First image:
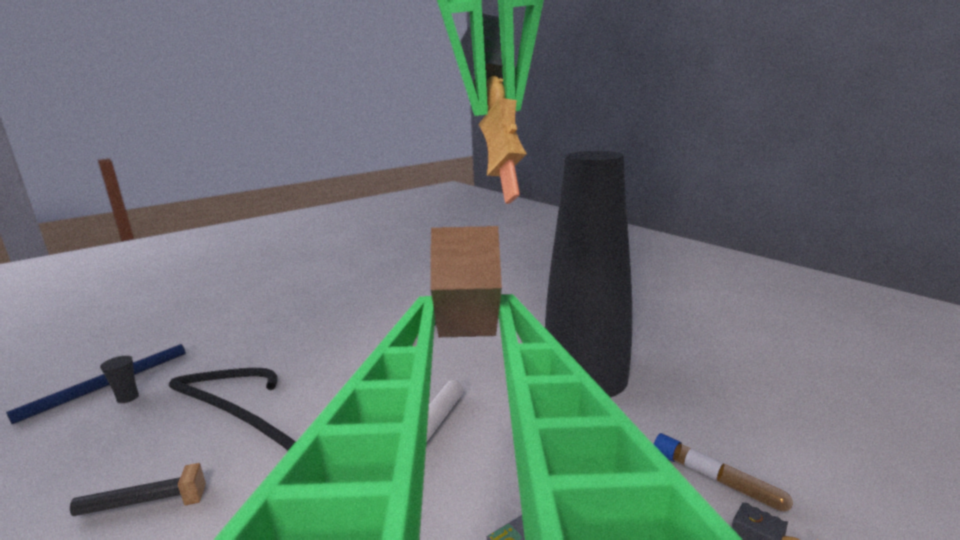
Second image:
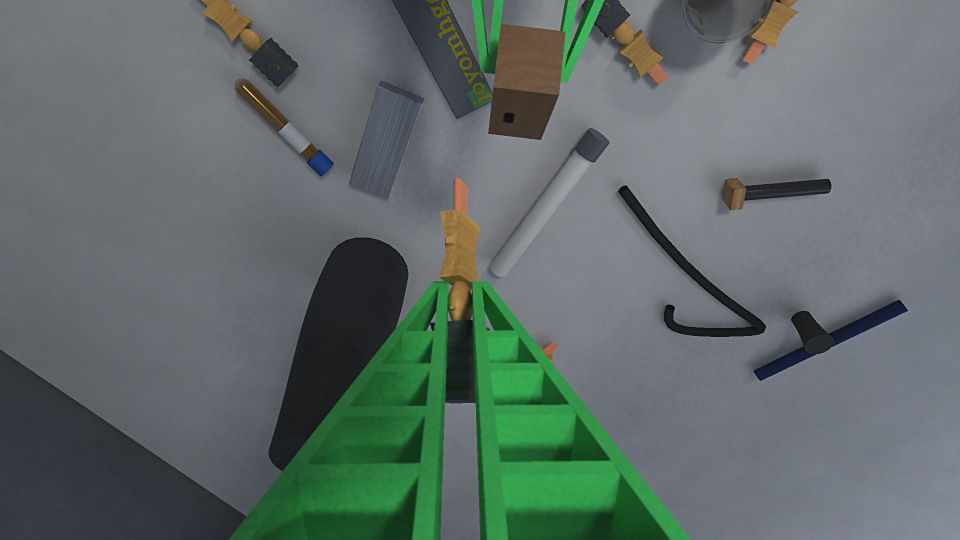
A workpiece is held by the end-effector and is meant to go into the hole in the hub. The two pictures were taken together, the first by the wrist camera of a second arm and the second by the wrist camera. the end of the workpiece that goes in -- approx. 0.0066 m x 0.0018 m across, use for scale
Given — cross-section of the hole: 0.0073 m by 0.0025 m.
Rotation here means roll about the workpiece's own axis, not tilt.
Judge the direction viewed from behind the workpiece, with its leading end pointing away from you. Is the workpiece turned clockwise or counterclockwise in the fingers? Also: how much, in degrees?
Counterclockwise, 23°
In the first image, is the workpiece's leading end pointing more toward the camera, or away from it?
Toward
